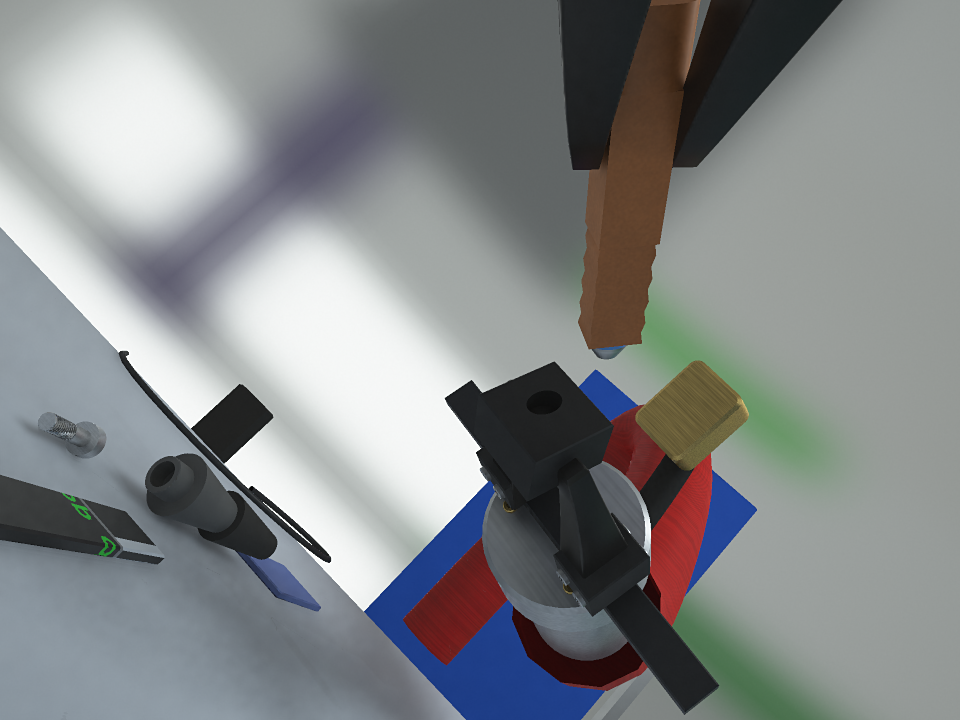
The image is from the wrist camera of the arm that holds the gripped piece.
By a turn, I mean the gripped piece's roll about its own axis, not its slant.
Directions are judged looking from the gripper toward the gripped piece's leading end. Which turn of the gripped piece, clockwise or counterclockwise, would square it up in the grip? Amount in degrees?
7° clockwise
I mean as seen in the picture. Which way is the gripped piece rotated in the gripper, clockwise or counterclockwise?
counterclockwise
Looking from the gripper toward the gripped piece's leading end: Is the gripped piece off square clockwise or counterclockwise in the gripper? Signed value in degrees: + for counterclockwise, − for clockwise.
+7
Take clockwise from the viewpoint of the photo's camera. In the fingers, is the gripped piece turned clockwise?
no
